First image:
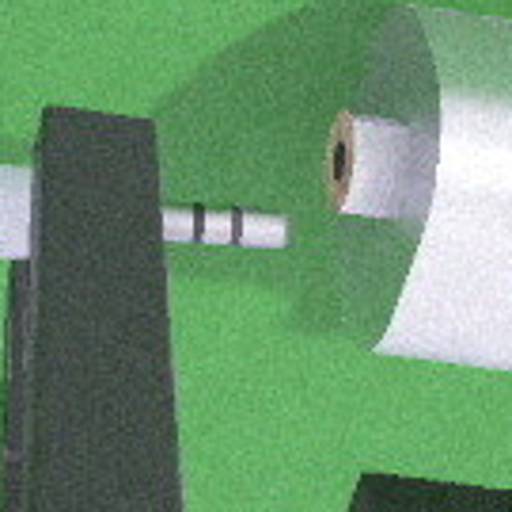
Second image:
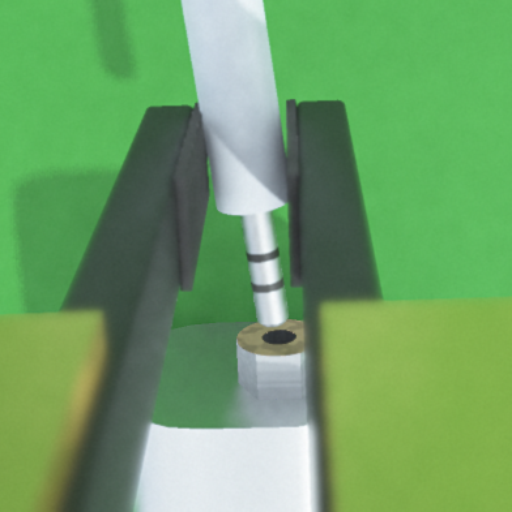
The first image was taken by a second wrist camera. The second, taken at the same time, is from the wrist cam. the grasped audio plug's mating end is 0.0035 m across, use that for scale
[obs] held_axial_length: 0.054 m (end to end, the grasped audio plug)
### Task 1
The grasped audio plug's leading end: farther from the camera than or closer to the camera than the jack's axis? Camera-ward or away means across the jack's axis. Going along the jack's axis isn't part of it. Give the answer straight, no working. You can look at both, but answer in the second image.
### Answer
Closer
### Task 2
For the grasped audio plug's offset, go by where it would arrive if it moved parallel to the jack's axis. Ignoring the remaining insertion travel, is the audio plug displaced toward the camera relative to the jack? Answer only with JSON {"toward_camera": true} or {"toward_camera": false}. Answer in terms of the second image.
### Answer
{"toward_camera": true}
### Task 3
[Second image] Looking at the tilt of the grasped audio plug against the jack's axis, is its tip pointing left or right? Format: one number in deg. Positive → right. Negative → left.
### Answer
6
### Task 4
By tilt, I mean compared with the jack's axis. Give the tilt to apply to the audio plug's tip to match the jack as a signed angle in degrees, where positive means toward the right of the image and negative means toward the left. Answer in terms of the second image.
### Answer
-6°
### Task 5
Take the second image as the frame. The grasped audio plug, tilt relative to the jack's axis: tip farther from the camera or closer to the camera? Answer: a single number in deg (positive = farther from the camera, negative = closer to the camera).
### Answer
-1
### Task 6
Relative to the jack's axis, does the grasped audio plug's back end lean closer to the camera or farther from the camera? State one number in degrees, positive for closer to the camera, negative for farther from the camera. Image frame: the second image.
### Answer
-1
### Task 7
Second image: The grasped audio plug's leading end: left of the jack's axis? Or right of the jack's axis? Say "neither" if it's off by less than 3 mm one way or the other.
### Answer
neither
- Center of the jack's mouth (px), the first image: (339, 160)
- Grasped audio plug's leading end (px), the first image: (284, 228)
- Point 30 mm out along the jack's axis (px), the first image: (42, 115)
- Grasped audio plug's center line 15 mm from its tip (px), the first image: (123, 218)
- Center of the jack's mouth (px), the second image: (279, 337)
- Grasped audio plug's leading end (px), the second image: (273, 322)
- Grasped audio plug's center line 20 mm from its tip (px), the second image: (245, 147)
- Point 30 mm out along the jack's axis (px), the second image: (269, 92)
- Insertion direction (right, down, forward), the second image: [0.03, 0.96, 0.27]
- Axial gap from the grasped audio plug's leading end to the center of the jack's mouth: 7 mm
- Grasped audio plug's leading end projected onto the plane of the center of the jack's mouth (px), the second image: (276, 379)
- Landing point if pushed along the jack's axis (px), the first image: (357, 239)
